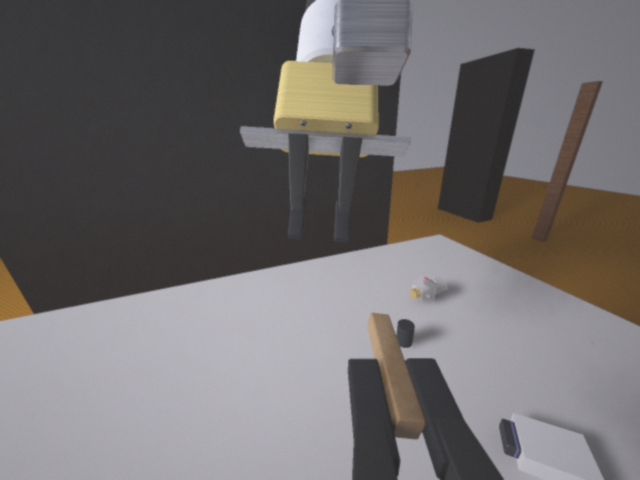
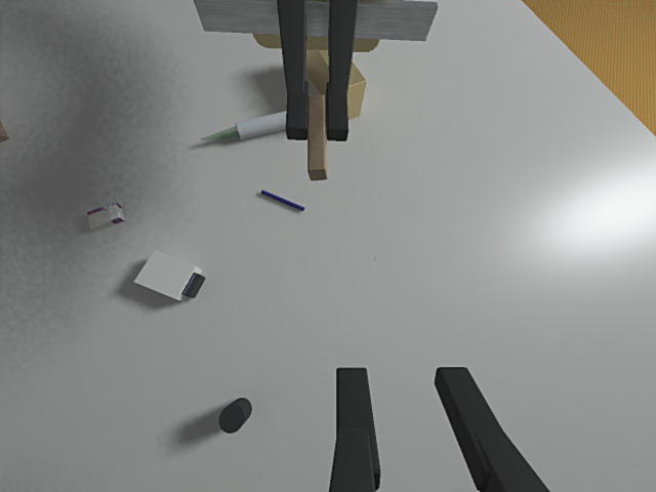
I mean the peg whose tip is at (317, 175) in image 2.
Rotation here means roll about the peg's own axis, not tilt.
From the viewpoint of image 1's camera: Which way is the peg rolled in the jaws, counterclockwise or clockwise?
clockwise
